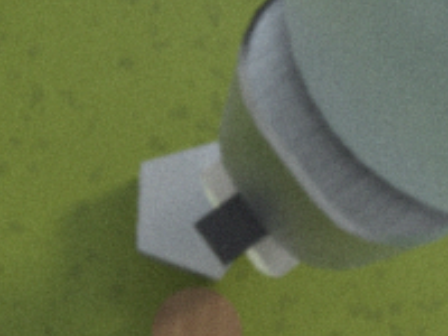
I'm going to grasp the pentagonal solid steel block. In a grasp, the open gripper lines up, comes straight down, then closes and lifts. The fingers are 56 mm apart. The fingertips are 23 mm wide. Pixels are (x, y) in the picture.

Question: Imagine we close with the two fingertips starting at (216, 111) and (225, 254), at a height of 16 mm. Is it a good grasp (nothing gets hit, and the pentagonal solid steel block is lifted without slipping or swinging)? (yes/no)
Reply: no
